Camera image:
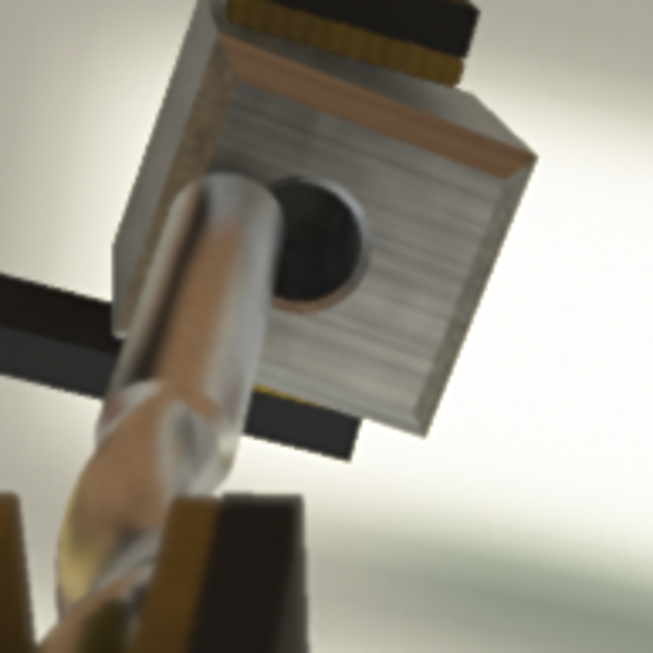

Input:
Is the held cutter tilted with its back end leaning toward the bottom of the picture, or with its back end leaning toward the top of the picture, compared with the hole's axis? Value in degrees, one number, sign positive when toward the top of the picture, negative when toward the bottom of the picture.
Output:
-11.2
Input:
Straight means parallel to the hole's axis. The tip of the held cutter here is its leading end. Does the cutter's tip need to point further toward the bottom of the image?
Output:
Yes
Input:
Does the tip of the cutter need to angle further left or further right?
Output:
Further left
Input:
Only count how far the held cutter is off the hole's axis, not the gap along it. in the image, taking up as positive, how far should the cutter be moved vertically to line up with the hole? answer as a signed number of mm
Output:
-2.0 mm
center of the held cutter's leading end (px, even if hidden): (228, 223)
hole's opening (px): (302, 245)
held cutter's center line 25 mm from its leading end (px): (183, 380)
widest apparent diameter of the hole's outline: 122 px
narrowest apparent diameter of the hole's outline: 119 px
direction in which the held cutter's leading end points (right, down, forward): [0.00, -0.52, 0.85]
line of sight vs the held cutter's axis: 24.2 degrees
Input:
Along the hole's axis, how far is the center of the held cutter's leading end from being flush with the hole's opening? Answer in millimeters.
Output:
Can't tell exactly when looking along the axis: probably 0 to 12 mm. A look from the side would help.
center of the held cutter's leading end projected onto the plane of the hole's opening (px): (228, 221)
